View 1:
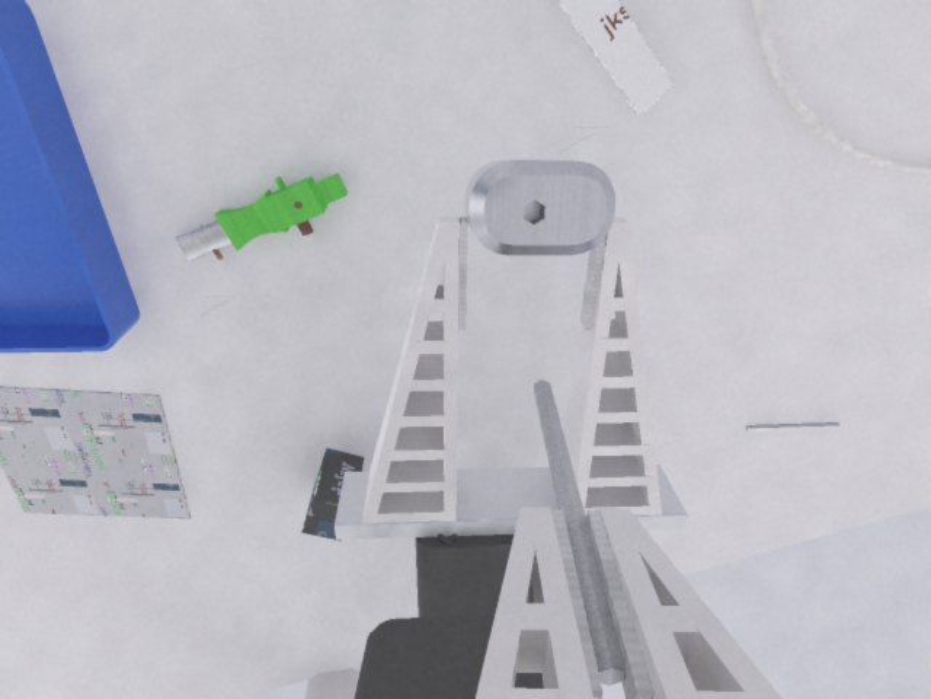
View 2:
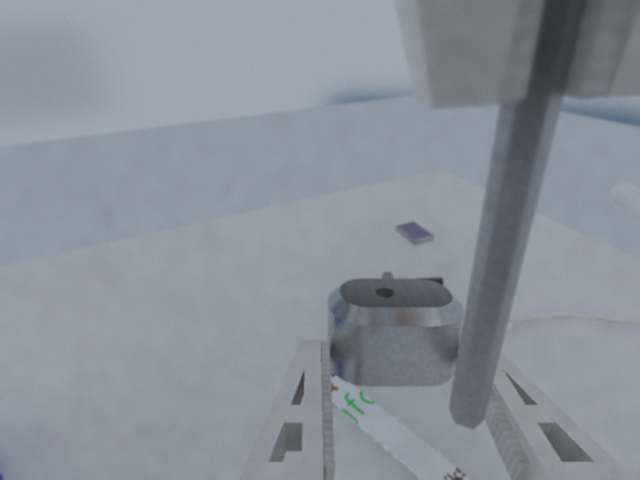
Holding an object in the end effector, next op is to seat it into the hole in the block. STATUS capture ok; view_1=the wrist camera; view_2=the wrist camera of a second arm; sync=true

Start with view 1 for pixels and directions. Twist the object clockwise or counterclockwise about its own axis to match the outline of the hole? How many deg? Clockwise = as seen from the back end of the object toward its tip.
Clockwise, 4°

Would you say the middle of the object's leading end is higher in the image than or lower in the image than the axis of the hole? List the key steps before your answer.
Tip at [541, 386], hole at [534, 212]
Gap along the axis ≈ 2.5 mm
Pushed straight in, it lands at [539, 381]
Its miss has a component of 168.8 px down in the image
Scale that way ≈ 5.13 px/mm
Offset = 168.8 / 5.13 = 32.9 mm
=> Lower

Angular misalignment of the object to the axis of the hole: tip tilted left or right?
Right

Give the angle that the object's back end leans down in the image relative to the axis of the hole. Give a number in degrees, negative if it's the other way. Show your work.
Tip at [541, 386]
50 mm back along its center line: [600, 633]
If it were straight, that would be at [637, 585]
The difference has a component of 51.8 px down in the image
At about 7.17 px/mm, that's 51.8 / 7.17 = 7.2 mm
Its back end leans asin(7.2 / 50) = 8° that way, so its tip points up in the image
=> 8

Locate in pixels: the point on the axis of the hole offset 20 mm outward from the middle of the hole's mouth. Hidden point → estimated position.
[561, 227]

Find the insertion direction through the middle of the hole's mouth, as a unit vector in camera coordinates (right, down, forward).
[-0.05, -0.34, 0.94]

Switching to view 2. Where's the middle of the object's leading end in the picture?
[465, 415]

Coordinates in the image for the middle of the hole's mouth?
[385, 292]

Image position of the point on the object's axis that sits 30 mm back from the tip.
[521, 147]

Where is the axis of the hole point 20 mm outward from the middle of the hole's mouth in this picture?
[392, 194]

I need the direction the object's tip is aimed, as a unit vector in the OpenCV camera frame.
[0.06, 0.88, 0.47]

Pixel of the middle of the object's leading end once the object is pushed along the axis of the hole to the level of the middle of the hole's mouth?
[462, 432]
